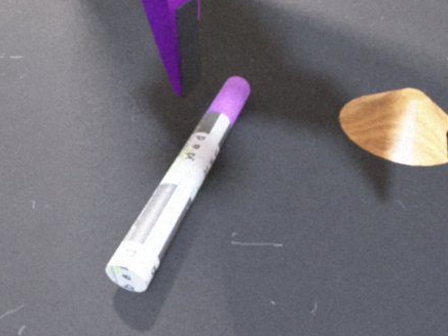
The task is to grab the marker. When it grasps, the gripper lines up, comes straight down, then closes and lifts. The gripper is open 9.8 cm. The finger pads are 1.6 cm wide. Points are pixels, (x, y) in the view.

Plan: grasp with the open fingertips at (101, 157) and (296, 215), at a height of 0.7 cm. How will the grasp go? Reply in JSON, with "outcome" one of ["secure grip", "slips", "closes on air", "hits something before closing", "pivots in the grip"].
{"outcome": "secure grip"}
